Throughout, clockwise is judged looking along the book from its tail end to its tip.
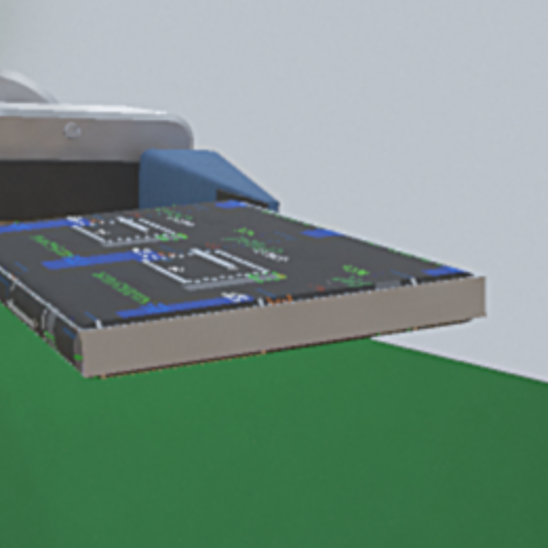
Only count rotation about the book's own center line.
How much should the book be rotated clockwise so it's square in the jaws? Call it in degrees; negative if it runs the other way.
-6
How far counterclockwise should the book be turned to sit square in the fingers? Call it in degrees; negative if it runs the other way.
6
